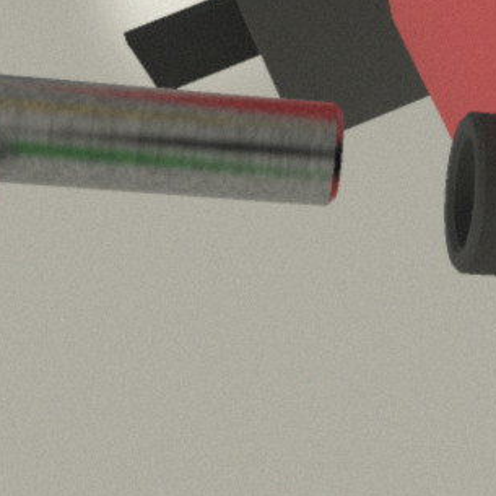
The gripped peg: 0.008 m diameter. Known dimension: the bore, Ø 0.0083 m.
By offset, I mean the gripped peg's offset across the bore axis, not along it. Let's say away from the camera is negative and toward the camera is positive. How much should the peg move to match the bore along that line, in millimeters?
+2.8 mm
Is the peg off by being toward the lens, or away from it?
Away from the lens, 2.8 mm.
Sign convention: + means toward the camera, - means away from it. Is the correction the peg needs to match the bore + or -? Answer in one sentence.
The correction is +.
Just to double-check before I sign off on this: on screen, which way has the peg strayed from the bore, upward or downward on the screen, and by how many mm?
Upward, 2.0 mm
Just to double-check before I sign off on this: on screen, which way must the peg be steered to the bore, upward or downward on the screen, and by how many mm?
Downward, 2.0 mm
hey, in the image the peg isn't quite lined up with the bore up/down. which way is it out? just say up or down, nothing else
up
